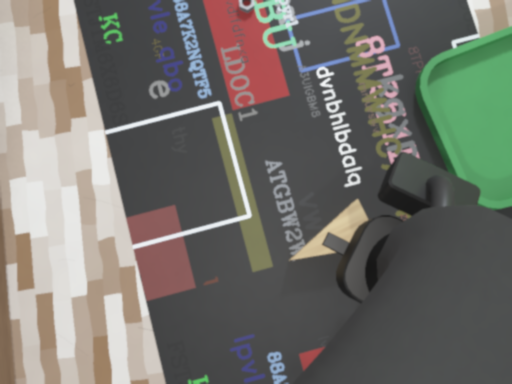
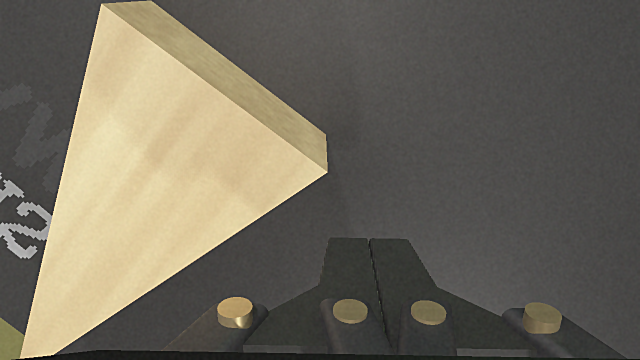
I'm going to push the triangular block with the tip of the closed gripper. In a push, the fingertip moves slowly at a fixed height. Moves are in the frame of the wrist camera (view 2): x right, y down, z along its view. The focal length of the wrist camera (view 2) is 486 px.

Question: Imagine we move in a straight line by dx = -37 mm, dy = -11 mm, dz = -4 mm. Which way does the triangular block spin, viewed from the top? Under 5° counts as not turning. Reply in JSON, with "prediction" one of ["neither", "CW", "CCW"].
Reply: {"prediction": "neither"}

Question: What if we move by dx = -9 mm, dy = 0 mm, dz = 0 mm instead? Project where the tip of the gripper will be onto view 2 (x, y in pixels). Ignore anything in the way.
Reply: [318, 264]

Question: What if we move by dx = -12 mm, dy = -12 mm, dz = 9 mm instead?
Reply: [305, 200]
